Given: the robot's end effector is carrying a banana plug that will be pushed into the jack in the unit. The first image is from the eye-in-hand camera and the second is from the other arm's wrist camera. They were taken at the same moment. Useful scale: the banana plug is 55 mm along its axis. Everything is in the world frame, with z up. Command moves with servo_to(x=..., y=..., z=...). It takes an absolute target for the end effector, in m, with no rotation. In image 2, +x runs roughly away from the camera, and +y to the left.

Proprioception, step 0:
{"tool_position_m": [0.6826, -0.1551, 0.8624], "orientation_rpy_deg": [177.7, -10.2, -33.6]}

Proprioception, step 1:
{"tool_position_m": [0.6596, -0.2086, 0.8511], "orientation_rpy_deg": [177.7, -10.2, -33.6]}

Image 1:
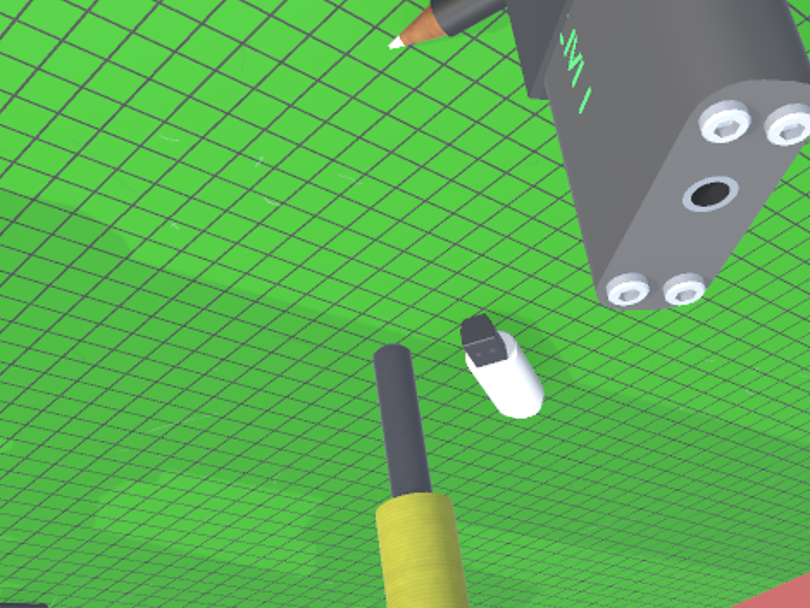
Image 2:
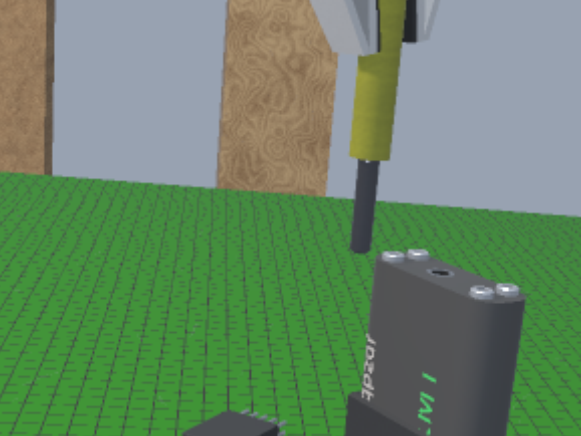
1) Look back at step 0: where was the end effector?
[0.6826, -0.1551, 0.8624]
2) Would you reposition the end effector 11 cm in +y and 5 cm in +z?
servo_to(x=0.6596, y=-0.0986, z=0.9011)
